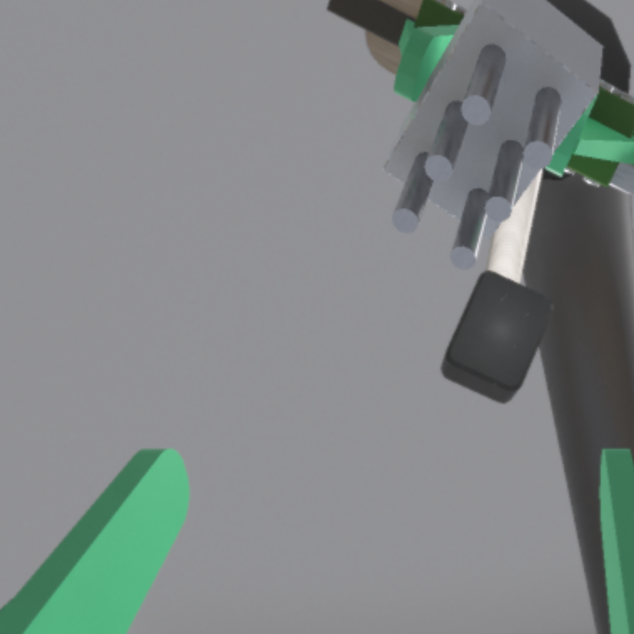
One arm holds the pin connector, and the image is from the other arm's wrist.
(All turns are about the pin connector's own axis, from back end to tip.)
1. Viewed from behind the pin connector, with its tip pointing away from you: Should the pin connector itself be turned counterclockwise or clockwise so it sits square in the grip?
clockwise

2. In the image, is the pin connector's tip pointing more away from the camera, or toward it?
toward
